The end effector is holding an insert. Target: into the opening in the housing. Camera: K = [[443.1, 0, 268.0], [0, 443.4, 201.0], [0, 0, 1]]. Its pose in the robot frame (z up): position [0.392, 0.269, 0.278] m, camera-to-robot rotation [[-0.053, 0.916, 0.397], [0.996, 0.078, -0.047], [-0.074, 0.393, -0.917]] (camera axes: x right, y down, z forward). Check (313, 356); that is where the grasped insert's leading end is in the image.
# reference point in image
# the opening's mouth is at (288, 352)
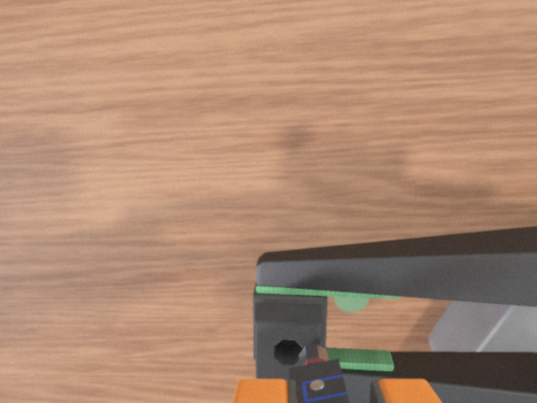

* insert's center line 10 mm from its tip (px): (318, 387)
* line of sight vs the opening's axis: 34°
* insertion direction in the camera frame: [0.08, -0.26, 0.96]
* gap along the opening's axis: 1.0 mm
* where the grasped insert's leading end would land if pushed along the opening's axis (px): (313, 353)
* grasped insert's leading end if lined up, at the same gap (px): (288, 355)
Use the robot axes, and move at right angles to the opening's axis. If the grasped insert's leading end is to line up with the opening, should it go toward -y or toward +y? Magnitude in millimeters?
5.4 mm -y
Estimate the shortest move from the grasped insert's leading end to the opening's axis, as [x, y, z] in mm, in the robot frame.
[0.5, -5.4, 0.0]
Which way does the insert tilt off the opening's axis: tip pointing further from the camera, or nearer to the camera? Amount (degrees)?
0°
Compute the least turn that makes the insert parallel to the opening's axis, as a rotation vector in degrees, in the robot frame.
[4, 0, 1]
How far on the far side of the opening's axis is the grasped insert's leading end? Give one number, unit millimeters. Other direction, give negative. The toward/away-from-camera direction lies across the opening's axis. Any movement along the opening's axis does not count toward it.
-0.1
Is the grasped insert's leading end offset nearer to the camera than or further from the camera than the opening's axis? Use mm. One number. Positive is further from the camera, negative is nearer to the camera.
-0.1
